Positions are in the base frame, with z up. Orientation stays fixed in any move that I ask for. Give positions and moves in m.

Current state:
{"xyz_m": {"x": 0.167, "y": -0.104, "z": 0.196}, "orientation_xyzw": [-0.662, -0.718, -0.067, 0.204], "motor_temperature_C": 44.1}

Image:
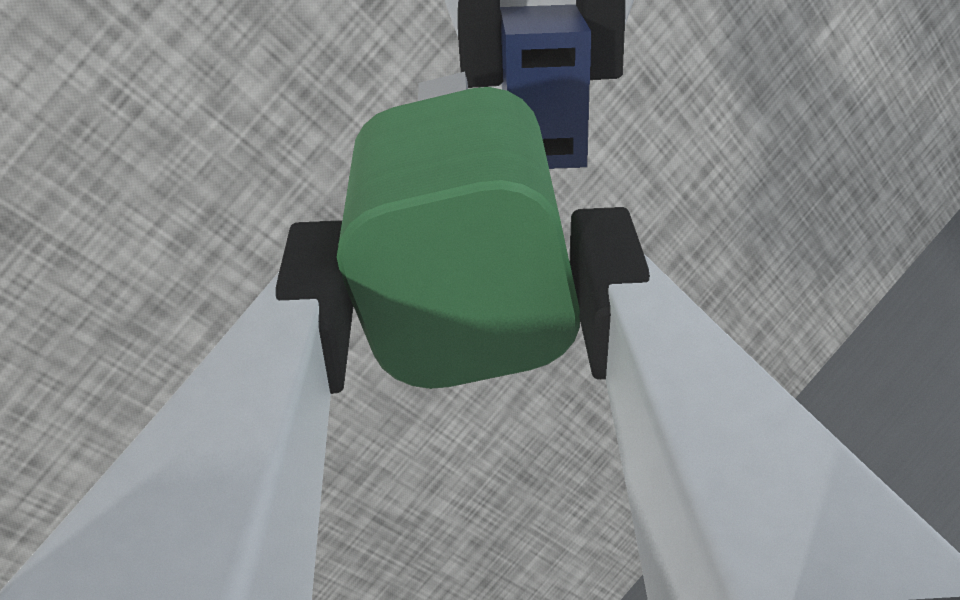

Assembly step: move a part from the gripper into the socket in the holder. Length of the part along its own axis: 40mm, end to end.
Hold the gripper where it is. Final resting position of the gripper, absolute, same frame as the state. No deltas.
{"x": 0.167, "y": -0.104, "z": 0.196}
